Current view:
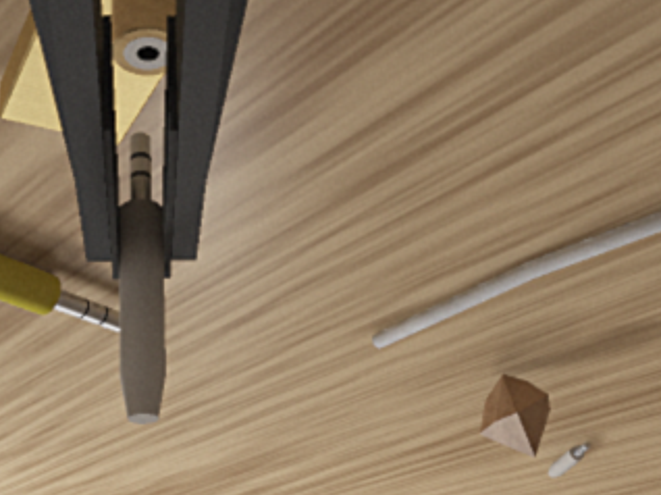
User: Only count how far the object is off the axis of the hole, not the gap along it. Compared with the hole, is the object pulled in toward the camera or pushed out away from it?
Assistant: Pushed out
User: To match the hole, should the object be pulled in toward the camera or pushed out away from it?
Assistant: Pulled in
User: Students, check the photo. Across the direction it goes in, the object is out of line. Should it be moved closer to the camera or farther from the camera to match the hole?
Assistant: Closer
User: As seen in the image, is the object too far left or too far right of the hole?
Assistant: Too far left
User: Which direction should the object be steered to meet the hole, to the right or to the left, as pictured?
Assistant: It should be steered to the right.
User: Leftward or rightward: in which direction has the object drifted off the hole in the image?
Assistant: Leftward
